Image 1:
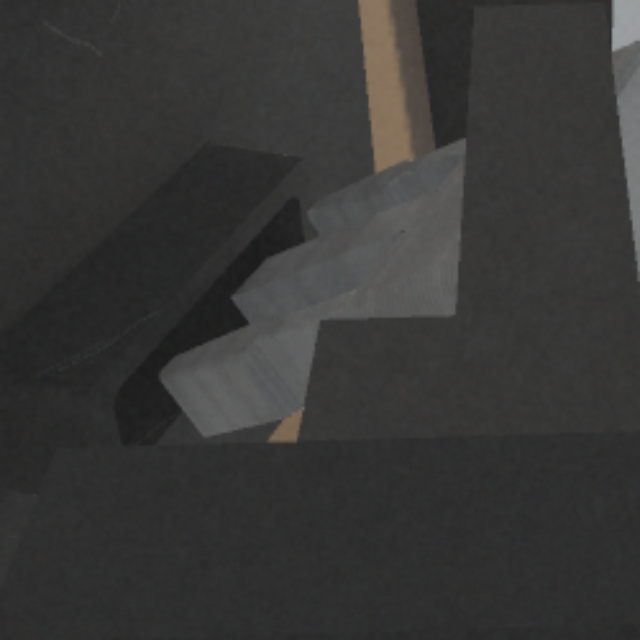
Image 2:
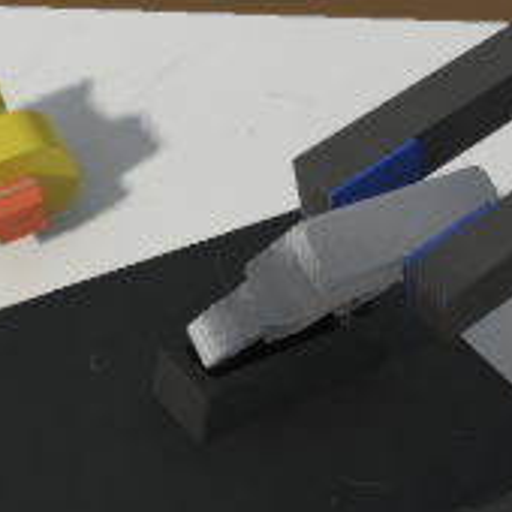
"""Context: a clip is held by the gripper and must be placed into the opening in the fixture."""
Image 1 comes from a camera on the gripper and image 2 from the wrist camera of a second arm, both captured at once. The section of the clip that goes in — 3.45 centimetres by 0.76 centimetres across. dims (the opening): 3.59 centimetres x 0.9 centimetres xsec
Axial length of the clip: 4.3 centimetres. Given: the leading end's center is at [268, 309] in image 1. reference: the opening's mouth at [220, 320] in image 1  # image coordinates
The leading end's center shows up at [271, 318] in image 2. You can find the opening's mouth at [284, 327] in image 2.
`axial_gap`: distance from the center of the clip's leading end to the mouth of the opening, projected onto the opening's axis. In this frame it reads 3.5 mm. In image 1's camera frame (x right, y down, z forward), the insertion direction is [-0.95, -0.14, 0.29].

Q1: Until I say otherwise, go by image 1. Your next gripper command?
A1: Swing the clip's tail end 21 deg down in the image and 24 deg away from the camera, pivoting on its leading end. Shift the clip 2 mm down in the image and 2 mm toward the camera. Then guide it straight in.
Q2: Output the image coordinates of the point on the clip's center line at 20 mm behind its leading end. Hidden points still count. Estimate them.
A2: [416, 253]
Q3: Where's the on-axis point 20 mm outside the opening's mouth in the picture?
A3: [409, 356]
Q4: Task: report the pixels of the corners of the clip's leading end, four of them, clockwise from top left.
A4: [321, 197], [360, 253], [206, 439], [156, 375]
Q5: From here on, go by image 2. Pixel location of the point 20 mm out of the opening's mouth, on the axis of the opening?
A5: [301, 238]
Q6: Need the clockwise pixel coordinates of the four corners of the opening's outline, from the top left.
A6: [180, 346], [348, 280], [379, 310], [211, 380]
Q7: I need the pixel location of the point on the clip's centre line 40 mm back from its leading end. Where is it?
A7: [401, 228]
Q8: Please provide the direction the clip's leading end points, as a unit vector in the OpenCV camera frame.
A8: [-0.57, 0.32, 0.75]
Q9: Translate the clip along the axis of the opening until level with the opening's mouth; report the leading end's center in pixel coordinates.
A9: [269, 333]
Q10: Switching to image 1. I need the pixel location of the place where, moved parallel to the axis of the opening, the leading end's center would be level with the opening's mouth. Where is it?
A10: [236, 303]
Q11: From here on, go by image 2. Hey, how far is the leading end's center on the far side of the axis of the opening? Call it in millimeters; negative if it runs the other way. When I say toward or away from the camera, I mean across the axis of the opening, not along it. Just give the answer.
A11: -2
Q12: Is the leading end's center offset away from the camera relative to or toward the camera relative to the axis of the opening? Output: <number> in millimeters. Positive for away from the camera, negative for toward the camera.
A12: -2
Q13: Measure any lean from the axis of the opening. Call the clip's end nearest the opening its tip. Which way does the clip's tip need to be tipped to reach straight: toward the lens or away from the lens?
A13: Toward the lens, by 22°.
